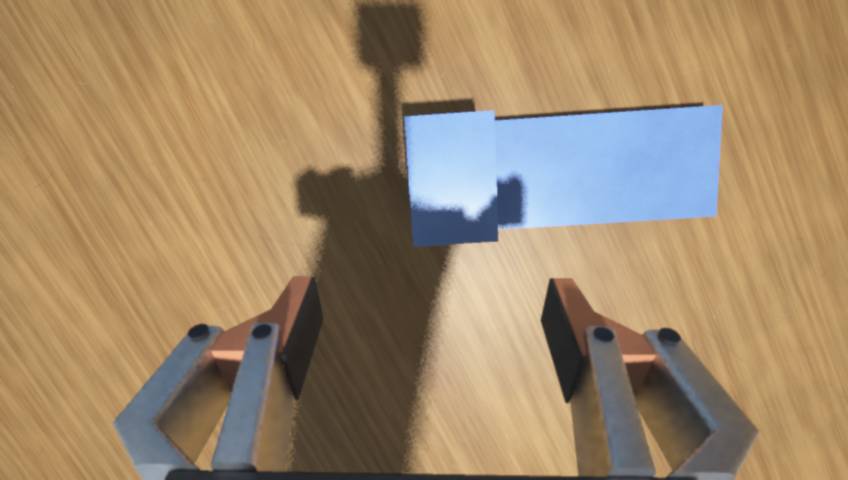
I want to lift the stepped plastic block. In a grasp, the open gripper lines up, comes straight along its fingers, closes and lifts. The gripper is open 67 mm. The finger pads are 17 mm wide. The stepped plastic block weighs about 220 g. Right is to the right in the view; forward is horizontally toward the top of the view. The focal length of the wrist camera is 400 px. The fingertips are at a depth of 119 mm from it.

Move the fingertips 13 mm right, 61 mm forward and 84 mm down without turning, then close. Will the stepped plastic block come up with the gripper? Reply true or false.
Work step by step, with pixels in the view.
Open fingertips: (390, 122) and (530, 122)
Their height above the table: 42 mm
Way in: clear.
The fingers overlap it by 18 mm from their tips.
Width at the pads: 40 mm
Once gripped, the pads press on it head-on.
Weight: about 220 g
Center of mass: (521, 174)
The pads can hold that.
Answer: true

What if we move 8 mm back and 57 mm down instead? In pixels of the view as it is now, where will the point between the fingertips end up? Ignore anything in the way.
(431, 277)

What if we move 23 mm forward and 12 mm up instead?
(431, 227)
